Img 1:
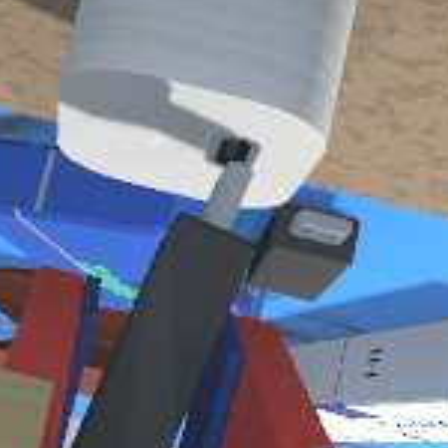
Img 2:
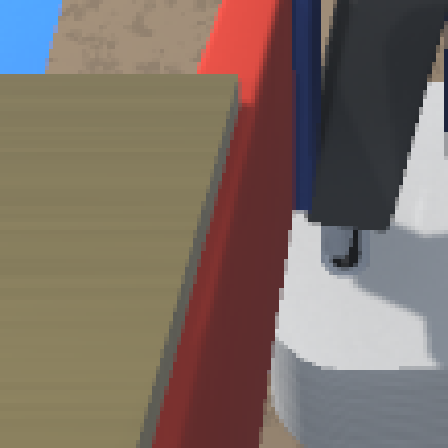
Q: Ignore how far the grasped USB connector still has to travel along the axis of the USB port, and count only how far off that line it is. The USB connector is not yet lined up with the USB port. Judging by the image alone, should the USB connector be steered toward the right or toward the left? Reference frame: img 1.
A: Toward the left
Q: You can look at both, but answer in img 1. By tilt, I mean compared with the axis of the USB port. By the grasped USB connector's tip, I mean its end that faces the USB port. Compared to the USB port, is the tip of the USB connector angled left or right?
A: Right.
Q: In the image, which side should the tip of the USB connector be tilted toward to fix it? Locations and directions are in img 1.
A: Left
